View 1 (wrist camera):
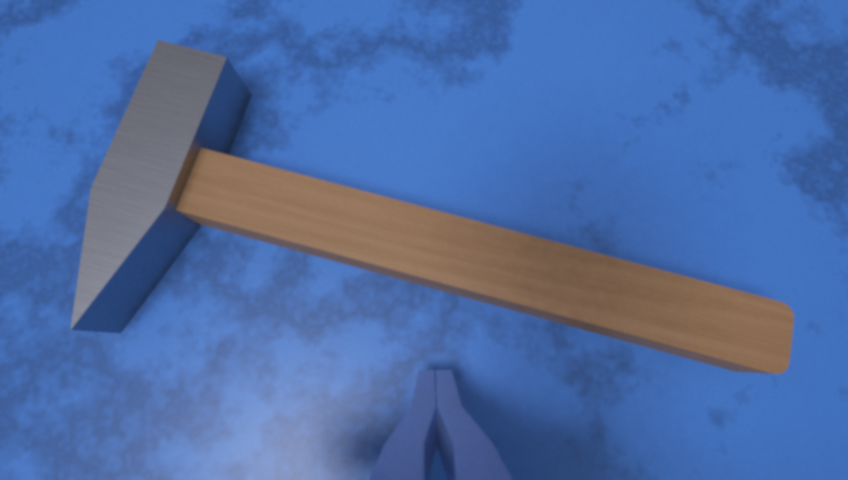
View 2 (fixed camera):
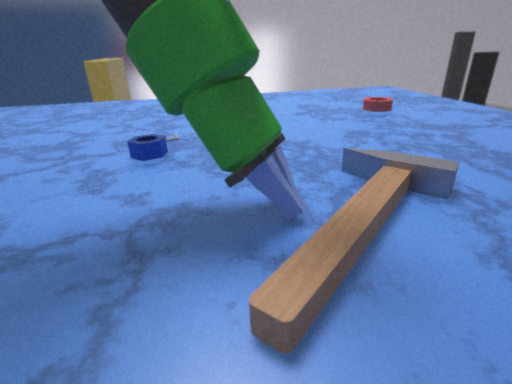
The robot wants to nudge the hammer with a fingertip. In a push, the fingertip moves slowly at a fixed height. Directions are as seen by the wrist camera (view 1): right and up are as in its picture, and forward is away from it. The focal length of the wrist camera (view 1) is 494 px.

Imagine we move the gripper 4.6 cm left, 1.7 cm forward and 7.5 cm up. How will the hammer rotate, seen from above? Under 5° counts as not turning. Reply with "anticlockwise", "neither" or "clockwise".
anticlockwise

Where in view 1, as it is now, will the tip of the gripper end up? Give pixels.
[304, 165]

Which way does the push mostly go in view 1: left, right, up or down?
up
